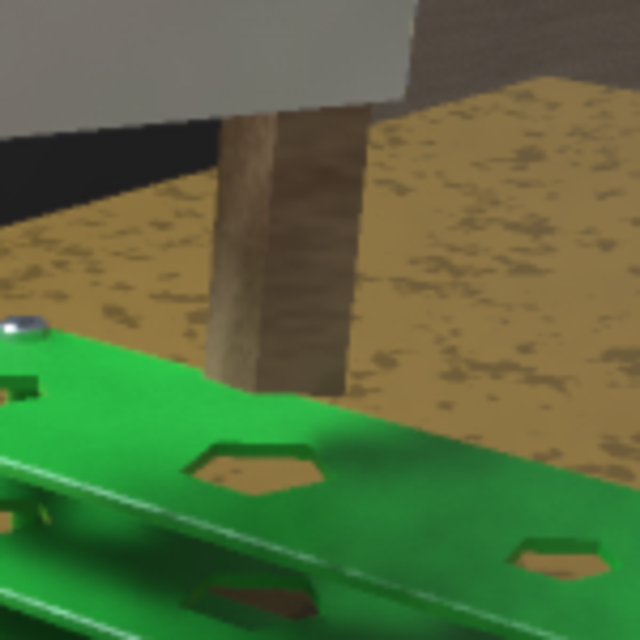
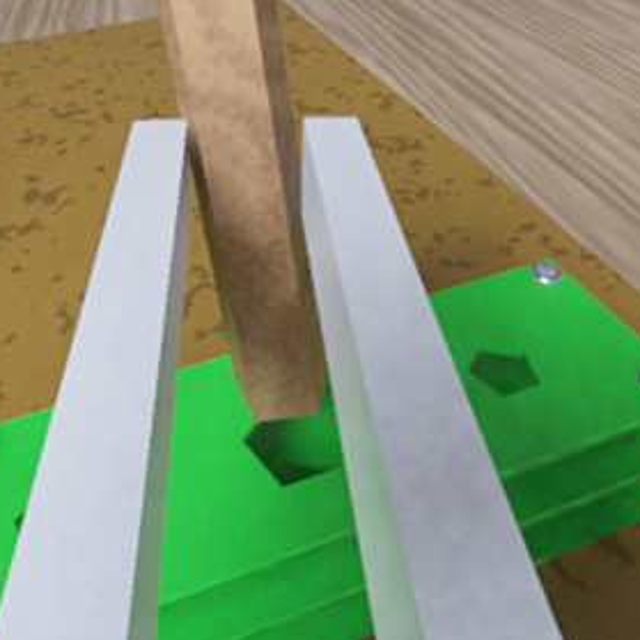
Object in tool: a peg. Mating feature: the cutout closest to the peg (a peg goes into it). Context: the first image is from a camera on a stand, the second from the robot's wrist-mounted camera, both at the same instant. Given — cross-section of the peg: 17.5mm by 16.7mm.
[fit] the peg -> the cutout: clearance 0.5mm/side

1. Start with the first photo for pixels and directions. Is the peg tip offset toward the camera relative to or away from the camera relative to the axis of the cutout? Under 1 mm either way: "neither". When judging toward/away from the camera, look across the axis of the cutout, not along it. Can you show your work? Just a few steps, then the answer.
The first photo: tip at (281, 383), cutout at (258, 466)
The second photo: tip at (283, 386), cutout at (296, 438)
Let g be the gap along the axis, d the offset away from the first photo's camera, and s the offset to the right in the first photo
s ≈ 2.3 mm
In the first photo it looks 9.5 mm out along the axis: 0.94 g + 0.34 d = 9.5
In the second photo it looks -1.8 mm across the axis (right is positive): -0.85 d + 0.53 s = -1.8
Solving: g = 8.8 mm, d = 3.6 mm
Answer: Away
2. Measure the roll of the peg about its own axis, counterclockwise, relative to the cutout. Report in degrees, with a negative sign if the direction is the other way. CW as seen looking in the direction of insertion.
-17
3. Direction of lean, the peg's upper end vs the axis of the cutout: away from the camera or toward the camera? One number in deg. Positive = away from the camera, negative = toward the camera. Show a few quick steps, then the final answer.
Tip at (281, 383)
20 mm back along its center line: (296, 205)
If it were straight, that would be at (286, 210)
The difference has a component of 6.4 px away from the camera
At about 2.29 px/mm, that's 6.4 / 2.29 = 2.8 mm
Its upper end leans asin(2.8 / 20) = 8° that way, so its tip points toward the camera
Answer: 8
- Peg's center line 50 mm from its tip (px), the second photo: (238, 130)
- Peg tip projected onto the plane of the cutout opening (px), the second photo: (285, 420)
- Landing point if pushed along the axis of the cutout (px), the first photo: (278, 455)
